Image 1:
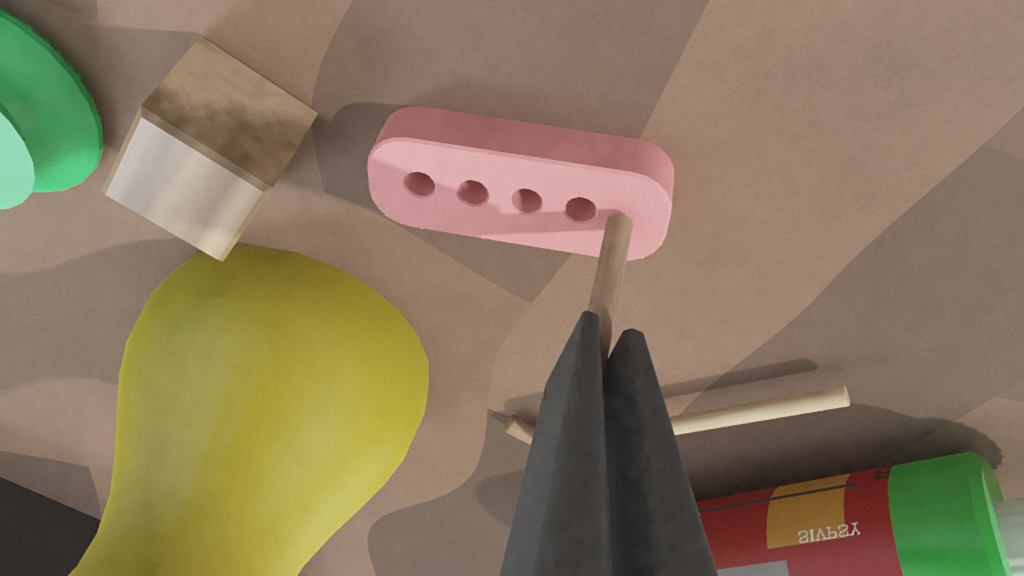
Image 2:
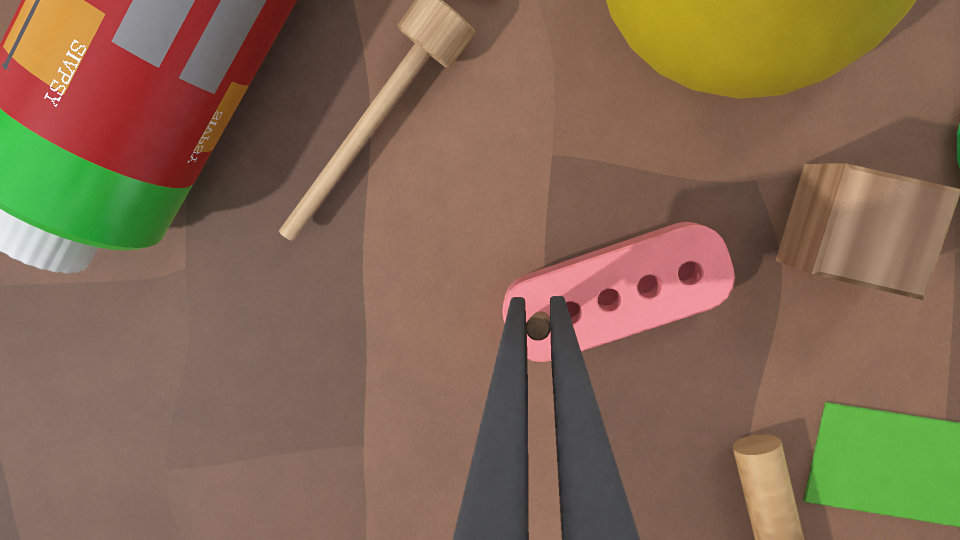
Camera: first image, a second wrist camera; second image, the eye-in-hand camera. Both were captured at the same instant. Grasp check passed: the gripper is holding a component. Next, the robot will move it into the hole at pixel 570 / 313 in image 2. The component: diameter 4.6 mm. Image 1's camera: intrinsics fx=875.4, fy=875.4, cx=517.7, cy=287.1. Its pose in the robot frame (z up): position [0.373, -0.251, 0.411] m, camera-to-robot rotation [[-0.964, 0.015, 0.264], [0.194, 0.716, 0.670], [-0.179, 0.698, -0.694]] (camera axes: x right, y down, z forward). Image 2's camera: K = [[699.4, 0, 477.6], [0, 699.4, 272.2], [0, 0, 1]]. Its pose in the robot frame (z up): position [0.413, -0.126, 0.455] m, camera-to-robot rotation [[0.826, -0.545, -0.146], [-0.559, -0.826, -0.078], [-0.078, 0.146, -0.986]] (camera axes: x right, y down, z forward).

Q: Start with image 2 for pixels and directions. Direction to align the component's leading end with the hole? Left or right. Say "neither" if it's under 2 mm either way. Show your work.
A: Tip at (540, 321), hole at (570, 313)
Gap along the axis ≈ 0.5 mm
Pushed straight in, it lands at (540, 320)
Its miss has a component of 29.5 px left
Scale that way ≈ 4.38 px/mm
Offset = 29.5 / 4.38 = 6.7 mm
Answer: Right

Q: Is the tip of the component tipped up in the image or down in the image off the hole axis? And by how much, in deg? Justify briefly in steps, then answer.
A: Tip at (540, 321)
30 mm back along its center line: (538, 327)
If it were straight, that would be at (542, 355)
The difference has a component of 27.8 px up in the image
At about 5.22 px/mm, that's 27.8 / 5.22 = 5.3 mm
Its rear end leans asin(5.3 / 30) = 10° that way, so its tip points down in the image
Answer: 10 degrees down

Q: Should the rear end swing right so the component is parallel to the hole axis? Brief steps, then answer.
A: Tip at (540, 321)
30 mm back along its center line: (538, 327)
If it were straight, that would be at (542, 355)
The difference has a component of 4.3 px left
At about 5.38 px/mm, that's 4.3 / 5.38 = 0.8 mm
Its rear end leans asin(0.8 / 30) = 2° that way, so its tip points right
Answer: Yes

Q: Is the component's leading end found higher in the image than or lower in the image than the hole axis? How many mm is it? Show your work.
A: Tip at (540, 321), hole at (570, 313)
Gap along the axis ≈ 0.5 mm
Pushed straight in, it lands at (540, 320)
Its miss has a component of 7.9 px down in the image
Scale that way ≈ 4.27 px/mm
Offset = 7.9 / 4.27 = 1.9 mm
Answer: 1.9 mm lower
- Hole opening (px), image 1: (580, 210)
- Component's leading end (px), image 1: (620, 221)
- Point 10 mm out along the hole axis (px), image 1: (572, 249)
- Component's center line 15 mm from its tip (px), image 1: (605, 292)
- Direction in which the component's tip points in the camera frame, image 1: [0.22, -0.80, 0.55]
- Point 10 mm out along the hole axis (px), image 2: (572, 322)
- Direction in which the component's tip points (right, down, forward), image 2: [0.10, 0.03, 0.99]
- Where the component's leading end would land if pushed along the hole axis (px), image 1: (620, 219)
